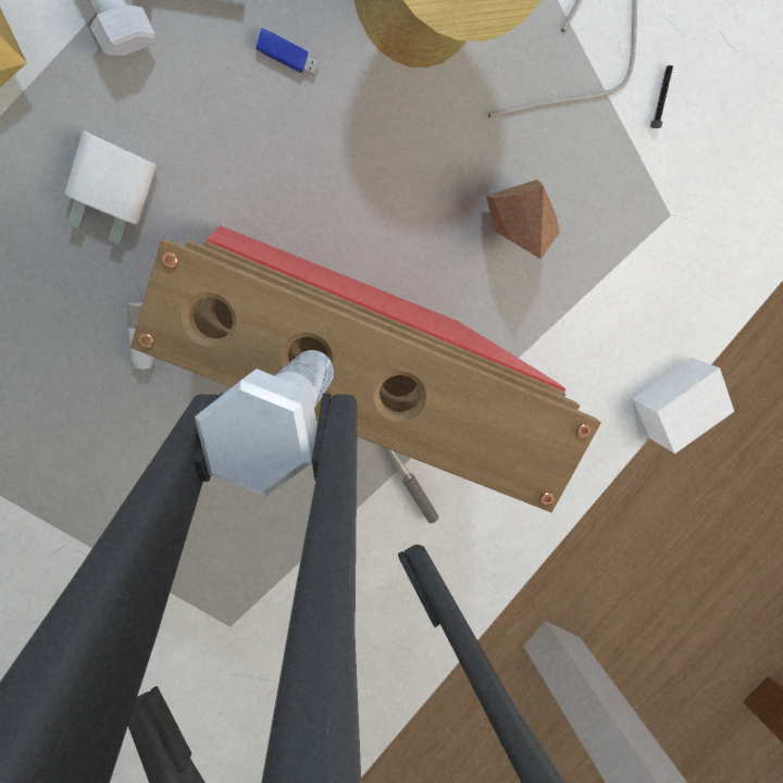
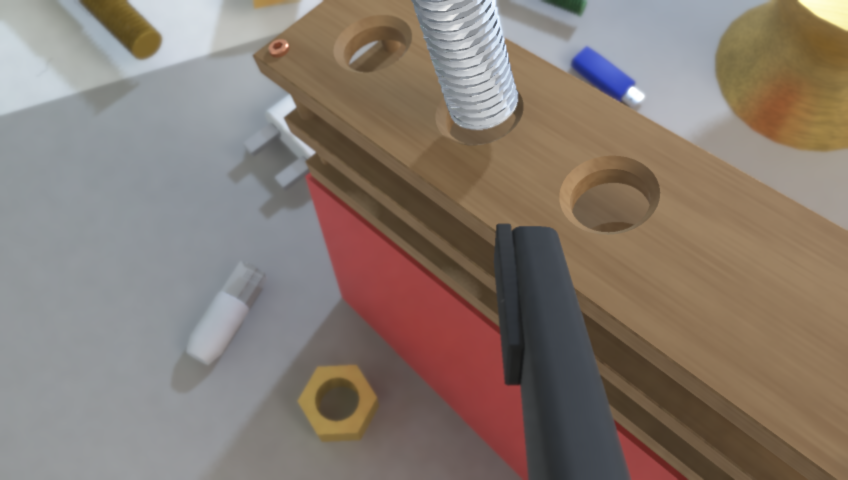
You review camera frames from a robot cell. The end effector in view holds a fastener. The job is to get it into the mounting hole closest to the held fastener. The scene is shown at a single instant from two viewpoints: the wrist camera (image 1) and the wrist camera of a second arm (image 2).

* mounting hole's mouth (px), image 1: [306, 359]
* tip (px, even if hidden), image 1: [313, 370]
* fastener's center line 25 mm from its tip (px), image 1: [299, 387]
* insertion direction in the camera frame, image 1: [0.00, -0.26, 0.96]
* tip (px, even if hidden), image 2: [483, 104]
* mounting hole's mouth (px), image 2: [479, 111]
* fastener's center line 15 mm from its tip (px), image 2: [469, 55]
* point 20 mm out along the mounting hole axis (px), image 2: [463, 47]
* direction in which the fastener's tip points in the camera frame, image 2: [0.25, 0.58, 0.78]
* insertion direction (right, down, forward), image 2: [0.22, 0.57, 0.79]
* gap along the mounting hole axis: 6.3 mm
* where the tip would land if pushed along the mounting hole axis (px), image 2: [487, 123]
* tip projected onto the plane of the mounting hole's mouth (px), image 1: [315, 366]
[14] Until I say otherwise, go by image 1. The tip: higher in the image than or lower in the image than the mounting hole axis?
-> lower
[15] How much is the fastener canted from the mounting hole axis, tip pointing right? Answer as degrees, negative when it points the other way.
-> +2
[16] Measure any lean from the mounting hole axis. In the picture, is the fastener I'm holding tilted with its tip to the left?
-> No
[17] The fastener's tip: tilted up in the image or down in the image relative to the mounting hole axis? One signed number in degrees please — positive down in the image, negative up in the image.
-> 0
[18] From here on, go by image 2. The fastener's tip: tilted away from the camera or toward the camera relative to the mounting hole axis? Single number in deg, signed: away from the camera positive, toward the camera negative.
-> -1
